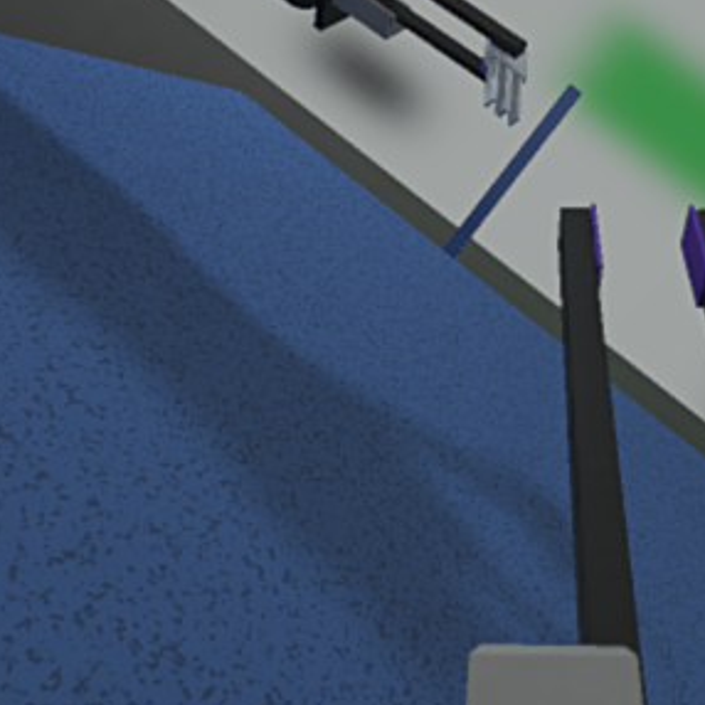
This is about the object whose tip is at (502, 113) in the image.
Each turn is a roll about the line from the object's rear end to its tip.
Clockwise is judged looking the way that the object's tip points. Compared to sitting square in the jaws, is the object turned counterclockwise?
yes
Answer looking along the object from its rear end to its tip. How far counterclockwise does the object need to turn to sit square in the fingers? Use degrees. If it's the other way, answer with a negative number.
-27
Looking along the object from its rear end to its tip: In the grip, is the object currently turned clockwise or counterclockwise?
counterclockwise
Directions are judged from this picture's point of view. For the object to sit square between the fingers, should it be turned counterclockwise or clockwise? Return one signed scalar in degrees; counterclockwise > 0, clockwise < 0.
27
